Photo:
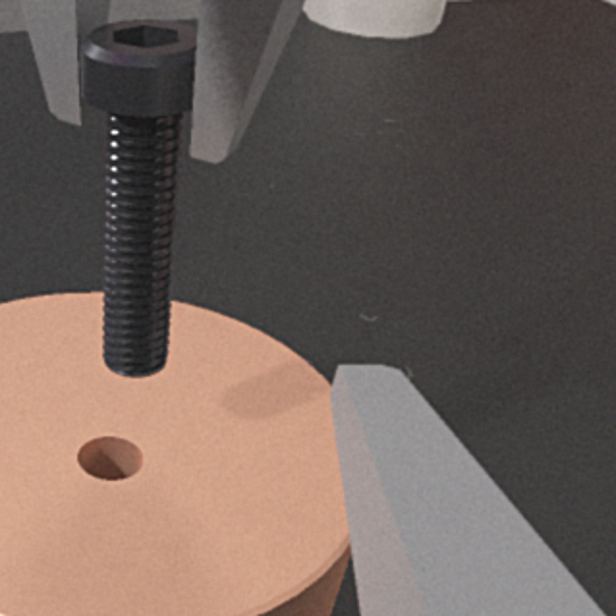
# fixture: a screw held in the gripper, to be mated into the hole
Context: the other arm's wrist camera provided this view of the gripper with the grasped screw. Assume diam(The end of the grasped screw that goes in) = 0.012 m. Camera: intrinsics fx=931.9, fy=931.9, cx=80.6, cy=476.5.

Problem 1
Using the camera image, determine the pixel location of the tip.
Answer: (135, 360)
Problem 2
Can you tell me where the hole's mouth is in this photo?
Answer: (110, 458)
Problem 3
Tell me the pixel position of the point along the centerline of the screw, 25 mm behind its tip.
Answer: (139, 233)
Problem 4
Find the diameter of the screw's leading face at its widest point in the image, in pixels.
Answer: 64
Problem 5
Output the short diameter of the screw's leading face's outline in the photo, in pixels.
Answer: 36
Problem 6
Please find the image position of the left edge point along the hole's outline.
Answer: (77, 455)
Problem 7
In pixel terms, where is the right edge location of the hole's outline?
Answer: (143, 460)
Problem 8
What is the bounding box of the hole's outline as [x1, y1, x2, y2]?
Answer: [77, 436, 143, 480]
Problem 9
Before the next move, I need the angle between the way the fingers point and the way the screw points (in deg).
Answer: 4
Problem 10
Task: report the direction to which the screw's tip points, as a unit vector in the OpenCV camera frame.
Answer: [0.01, 0.75, 0.66]
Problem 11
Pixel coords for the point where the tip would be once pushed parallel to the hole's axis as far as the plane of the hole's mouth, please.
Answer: (127, 450)
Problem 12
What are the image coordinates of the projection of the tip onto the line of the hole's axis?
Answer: (116, 367)
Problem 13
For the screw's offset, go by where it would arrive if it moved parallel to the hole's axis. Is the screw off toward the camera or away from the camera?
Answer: away from the camera
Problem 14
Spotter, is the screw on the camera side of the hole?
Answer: No
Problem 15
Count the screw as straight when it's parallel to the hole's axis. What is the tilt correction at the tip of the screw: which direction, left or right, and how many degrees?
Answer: Left, 2°
